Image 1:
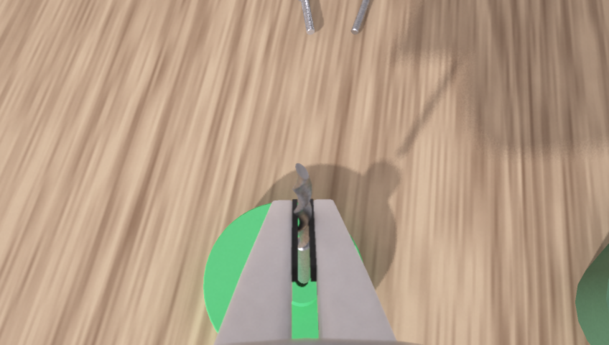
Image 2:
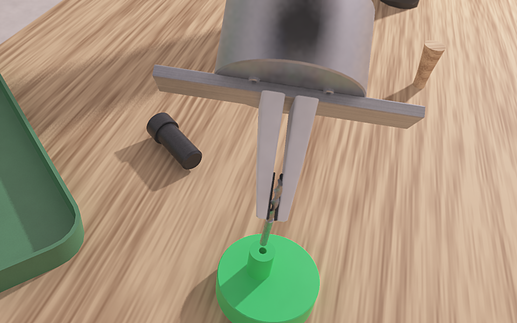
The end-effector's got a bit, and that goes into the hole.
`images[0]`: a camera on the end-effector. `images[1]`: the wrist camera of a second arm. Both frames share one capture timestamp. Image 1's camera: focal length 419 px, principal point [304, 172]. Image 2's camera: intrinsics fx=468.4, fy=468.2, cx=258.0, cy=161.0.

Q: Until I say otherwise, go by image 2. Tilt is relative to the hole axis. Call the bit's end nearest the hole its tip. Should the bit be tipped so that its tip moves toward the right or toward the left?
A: Its tip should move toward the right.
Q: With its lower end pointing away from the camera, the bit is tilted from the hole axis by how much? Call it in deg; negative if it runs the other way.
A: 11
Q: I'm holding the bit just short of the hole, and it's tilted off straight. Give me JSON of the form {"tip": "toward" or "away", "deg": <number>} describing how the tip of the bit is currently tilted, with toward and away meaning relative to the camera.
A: {"tip": "away", "deg": 11}
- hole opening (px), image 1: [302, 279]
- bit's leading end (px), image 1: [303, 277]
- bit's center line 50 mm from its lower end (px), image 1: [302, 193]
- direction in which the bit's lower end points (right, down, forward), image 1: [0.01, 0.53, 0.85]
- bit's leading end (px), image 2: [263, 243]
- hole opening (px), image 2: [262, 250]
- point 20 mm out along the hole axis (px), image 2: [267, 226]
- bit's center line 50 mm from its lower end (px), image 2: [277, 192]
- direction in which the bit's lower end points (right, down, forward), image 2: [-0.11, 0.57, 0.81]
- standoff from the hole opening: 6.3 mm
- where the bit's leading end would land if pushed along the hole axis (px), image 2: [261, 250]
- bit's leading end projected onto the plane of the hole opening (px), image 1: [303, 279]
